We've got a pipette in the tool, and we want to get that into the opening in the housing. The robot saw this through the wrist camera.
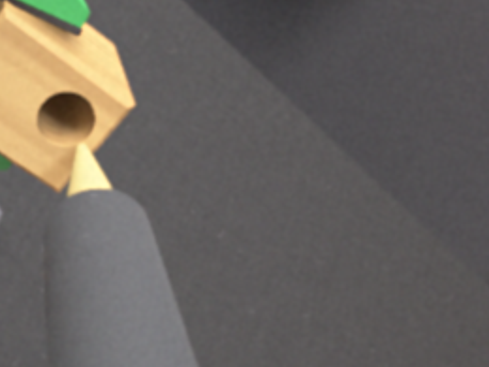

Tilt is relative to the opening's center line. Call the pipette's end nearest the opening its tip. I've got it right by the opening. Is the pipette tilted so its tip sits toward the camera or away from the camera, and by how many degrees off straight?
Tip away from the camera, 5°
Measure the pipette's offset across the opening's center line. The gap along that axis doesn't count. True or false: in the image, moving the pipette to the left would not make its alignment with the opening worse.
True
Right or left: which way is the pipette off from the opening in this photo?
It's off to the right.
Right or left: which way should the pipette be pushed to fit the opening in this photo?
It should be pushed to the left.
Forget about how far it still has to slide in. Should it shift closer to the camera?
Yes
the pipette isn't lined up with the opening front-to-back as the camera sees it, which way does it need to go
forward, toward the camera
